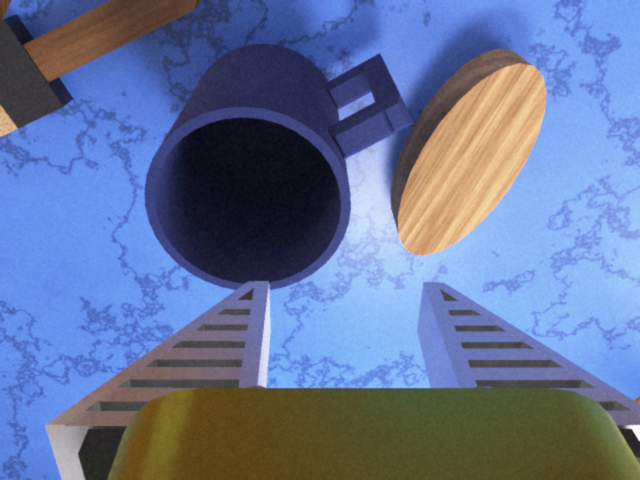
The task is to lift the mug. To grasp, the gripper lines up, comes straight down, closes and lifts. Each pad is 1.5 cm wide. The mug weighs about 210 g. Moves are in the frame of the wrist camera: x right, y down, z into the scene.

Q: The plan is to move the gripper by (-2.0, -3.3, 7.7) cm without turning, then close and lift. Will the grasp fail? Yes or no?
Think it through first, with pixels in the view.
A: Open fingertips: (234, 196) and (331, 196)
Their height above the table: 8.1 cm
Way in: a finger hits the mug at (343, 235).
Answer: Yes

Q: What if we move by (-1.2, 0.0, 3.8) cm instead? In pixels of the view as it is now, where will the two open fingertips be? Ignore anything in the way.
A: (242, 292) and (361, 292)

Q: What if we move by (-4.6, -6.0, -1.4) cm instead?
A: (56, 39) and (224, 42)

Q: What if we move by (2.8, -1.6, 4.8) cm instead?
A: (367, 242) and (479, 243)

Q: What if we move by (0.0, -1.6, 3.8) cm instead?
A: (280, 242) and (399, 243)
